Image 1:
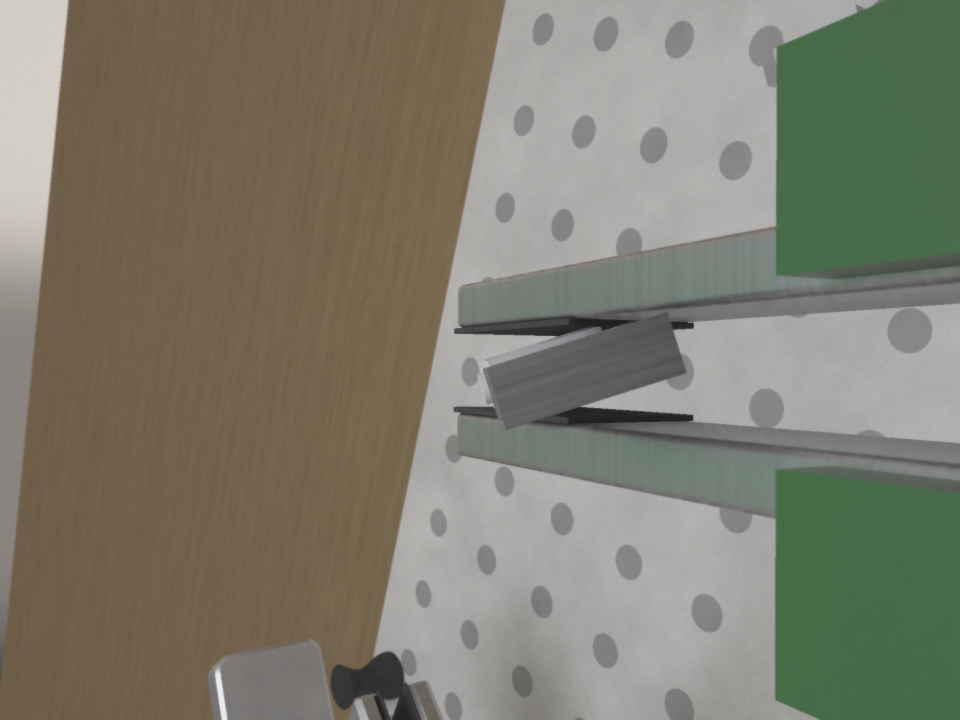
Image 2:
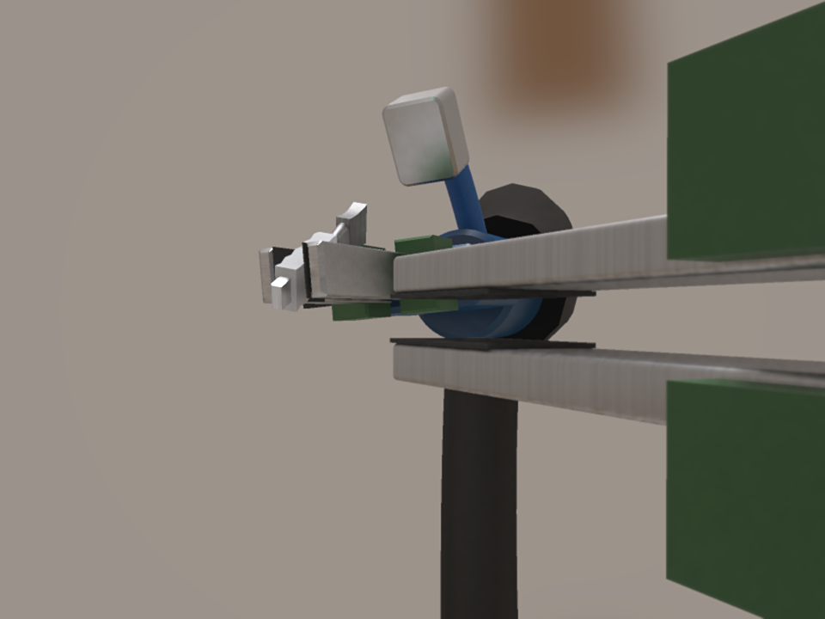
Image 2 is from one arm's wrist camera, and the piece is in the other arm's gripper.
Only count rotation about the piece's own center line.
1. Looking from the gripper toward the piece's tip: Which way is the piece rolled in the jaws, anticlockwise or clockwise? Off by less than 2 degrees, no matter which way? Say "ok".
Anticlockwise

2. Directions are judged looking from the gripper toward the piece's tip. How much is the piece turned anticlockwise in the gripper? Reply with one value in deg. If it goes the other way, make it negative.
18

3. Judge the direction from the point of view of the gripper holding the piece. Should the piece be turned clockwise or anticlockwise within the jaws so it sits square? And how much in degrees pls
18 degrees clockwise

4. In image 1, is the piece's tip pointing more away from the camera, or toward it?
Away

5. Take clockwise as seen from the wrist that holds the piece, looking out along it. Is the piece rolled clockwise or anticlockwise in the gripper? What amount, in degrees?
18 degrees anticlockwise
